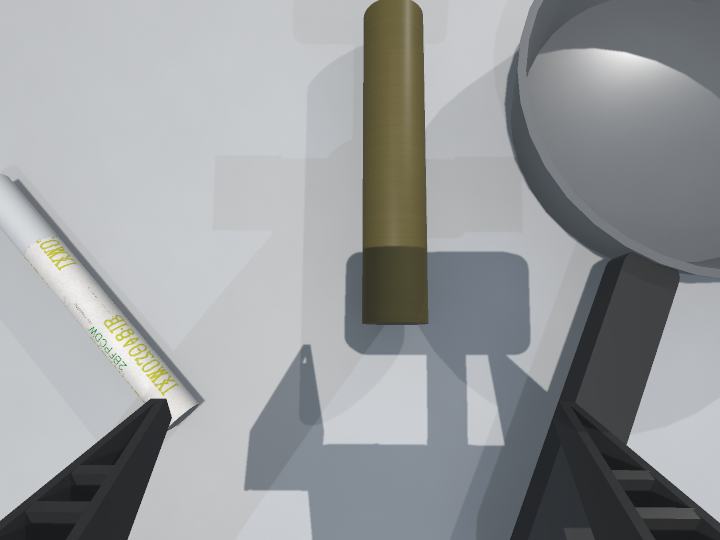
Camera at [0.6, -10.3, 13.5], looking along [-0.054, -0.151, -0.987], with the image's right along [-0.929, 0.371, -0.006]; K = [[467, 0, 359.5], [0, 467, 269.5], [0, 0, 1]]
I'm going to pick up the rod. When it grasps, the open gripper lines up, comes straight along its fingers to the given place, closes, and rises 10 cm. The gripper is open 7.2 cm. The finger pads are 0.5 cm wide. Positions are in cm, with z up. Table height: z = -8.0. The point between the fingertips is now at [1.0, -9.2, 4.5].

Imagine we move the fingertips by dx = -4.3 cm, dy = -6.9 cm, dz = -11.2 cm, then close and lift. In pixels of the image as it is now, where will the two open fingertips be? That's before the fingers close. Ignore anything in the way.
[313, 191] and [473, 192]

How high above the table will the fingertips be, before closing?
1.3 cm

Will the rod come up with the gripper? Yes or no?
Yes

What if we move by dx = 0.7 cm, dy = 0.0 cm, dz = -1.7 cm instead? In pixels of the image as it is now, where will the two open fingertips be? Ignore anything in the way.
[171, 409] and [496, 412]

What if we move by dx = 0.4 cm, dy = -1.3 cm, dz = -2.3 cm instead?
[175, 349] and [477, 352]
